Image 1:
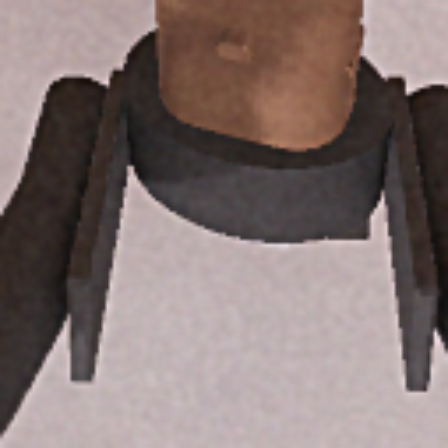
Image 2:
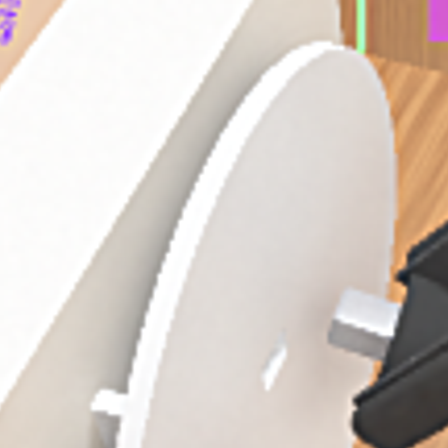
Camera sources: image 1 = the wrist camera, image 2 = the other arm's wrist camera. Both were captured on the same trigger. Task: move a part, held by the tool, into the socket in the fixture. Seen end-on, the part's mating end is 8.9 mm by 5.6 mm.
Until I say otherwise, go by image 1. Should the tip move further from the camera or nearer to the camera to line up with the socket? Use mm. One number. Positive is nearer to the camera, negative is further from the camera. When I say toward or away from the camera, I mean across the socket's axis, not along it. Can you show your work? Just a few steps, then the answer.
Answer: Image 1: tip at (254, 220), socket at (327, 212)
Image 2: tip at (335, 314), socket at (275, 358)
Let g be the gap along the axis, d the offset away from image 1's camera, and s the offset to the right in image 1
s ≈ -6.8 mm
In image 1 it looks -3.2 mm out along the axis: 0.37 g + 0.93 d + 0.05 s = -3.2
In image 2 it looks 7.4 mm out along the axis: 0.95 g + 0.2 d - 0.23 s = 7.4
Solving: g = 7.4 mm, d = -6.0 mm
So: -6.0
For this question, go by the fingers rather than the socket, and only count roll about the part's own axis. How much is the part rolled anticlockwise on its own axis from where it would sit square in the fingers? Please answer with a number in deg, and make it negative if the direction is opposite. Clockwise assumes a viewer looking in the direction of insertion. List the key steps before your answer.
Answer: Across its tip, its midline runs from (216, 211) to (292, 230)
Square in the fingers, that would run from (214, 219) to (293, 221)
So it's rolled about 16° clockwise
So: -16
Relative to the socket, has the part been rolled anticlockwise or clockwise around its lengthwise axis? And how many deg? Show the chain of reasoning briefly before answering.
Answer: Across its tip, its midline runs from (216, 211) to (292, 230)
Matched to the socket, that would run from (214, 220) to (293, 221)
So it's rolled about 16° clockwise
So: Clockwise, 16°
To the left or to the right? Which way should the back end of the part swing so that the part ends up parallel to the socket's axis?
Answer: Right
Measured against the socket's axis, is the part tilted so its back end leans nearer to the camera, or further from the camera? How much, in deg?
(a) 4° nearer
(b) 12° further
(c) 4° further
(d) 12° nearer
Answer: b
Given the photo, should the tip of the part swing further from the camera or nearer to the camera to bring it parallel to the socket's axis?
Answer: Further
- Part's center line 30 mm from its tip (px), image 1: (259, 19)
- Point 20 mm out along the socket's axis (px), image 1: (354, 137)
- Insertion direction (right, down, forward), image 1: [-0.08, 0.55, 0.83]
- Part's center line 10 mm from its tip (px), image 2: (396, 334)
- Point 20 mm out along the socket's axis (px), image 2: (396, 388)
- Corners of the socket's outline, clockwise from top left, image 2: (284, 324), (288, 347), (266, 391), (262, 369)
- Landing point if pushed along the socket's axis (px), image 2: (291, 303)
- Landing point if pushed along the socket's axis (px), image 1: (248, 245)
